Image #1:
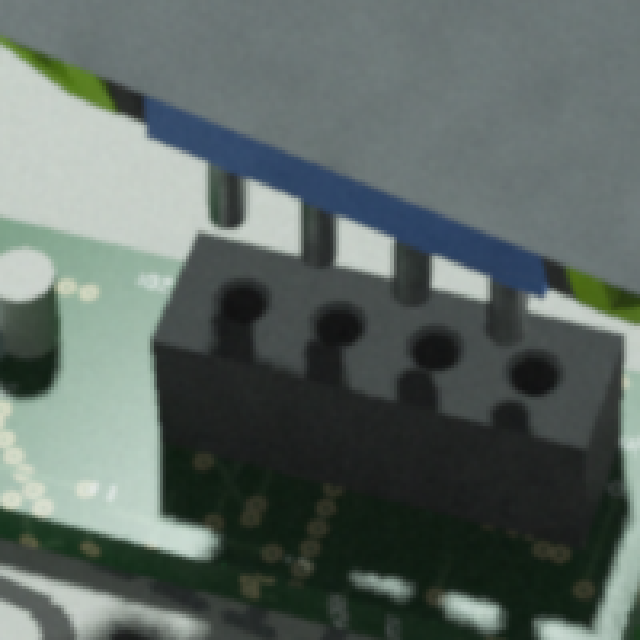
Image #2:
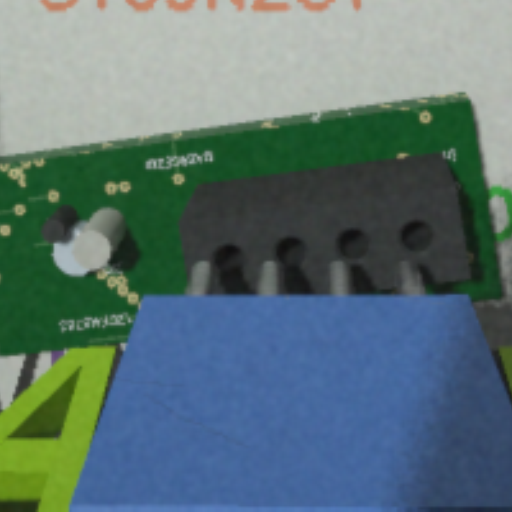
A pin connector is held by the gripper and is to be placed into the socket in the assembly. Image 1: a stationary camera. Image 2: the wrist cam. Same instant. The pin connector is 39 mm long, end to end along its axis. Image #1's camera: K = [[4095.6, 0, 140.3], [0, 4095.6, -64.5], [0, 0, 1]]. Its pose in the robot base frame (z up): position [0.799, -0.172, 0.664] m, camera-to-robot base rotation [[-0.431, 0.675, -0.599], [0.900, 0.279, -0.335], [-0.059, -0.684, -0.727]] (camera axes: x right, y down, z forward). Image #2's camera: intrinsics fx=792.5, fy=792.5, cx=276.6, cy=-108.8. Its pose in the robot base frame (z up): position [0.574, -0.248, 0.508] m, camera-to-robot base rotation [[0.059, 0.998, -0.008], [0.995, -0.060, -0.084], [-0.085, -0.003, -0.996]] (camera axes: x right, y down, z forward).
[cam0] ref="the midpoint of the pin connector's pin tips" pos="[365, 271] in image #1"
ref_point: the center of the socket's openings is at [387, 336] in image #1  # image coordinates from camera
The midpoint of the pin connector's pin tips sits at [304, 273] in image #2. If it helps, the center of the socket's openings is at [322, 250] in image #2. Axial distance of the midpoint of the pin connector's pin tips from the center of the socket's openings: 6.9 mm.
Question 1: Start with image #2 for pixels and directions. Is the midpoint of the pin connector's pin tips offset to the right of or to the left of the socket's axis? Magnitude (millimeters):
2 mm left

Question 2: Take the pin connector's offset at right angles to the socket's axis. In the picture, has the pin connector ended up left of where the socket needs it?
Yes

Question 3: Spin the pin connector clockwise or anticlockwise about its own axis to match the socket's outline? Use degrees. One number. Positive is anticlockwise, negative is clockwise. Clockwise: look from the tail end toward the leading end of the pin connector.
8

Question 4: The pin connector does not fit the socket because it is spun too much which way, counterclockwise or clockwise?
clockwise

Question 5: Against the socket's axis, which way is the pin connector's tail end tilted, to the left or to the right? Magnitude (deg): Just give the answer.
4 deg right

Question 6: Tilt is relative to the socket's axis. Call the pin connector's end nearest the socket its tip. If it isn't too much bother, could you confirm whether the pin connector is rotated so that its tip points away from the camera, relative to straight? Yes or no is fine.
No

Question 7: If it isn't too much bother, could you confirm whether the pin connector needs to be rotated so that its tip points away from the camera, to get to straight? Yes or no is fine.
Yes
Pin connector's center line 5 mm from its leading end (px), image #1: [366, 234]
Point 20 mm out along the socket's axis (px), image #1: [383, 173]
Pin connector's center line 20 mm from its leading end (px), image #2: [306, 385]
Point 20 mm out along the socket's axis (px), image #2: [316, 338]
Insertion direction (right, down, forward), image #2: [0.08, 0.00, 1.00]
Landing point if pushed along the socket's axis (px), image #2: [307, 247]
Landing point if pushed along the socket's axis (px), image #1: [366, 326]

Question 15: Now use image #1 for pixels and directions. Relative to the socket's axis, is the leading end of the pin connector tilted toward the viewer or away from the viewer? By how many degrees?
4 deg away

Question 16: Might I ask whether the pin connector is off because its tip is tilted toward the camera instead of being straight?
No
